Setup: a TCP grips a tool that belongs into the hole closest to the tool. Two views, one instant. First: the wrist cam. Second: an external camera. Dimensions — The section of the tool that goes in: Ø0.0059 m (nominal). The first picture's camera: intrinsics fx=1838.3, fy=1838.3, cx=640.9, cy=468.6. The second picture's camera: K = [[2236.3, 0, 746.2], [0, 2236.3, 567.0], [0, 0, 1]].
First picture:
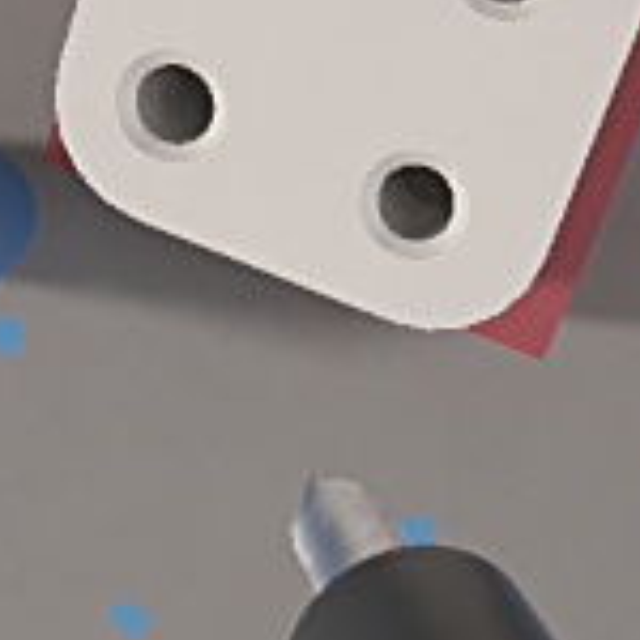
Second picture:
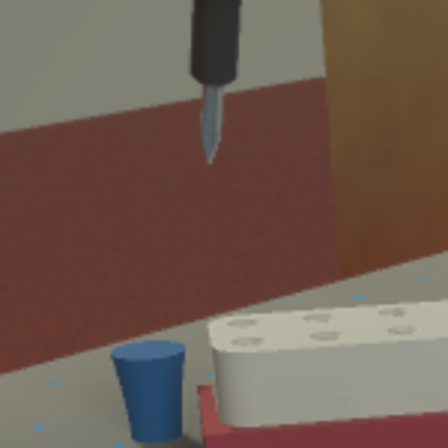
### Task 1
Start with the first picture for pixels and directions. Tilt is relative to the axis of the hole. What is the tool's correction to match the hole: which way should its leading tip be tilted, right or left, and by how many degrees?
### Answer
Right, 20 degrees

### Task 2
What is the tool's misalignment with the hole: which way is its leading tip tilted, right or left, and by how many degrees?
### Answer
Left, 20 degrees

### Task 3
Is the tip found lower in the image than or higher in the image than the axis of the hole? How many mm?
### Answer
7 mm lower

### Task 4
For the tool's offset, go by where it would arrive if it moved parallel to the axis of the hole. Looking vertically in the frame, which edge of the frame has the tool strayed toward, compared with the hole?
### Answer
The bottom edge

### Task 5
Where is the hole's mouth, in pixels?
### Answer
(414, 205)

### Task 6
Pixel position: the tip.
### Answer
(316, 479)

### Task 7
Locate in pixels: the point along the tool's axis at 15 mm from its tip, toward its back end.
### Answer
(362, 567)

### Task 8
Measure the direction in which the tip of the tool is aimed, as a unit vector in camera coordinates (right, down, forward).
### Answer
[-0.33, -0.32, 0.89]

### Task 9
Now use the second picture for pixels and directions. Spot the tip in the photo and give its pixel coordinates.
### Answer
(209, 163)

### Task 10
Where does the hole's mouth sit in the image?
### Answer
(248, 341)

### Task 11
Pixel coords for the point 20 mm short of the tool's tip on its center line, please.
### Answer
(212, 100)

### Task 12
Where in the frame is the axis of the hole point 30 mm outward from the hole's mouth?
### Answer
(239, 242)

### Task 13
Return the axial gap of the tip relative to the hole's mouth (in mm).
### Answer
54

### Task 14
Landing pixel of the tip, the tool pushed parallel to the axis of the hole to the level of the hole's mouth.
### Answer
(225, 345)

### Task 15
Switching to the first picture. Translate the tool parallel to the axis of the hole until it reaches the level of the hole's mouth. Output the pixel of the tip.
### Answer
(419, 286)

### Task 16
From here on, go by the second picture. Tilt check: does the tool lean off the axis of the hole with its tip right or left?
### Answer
Left

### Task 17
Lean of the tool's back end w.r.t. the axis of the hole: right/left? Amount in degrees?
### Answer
7 degrees right
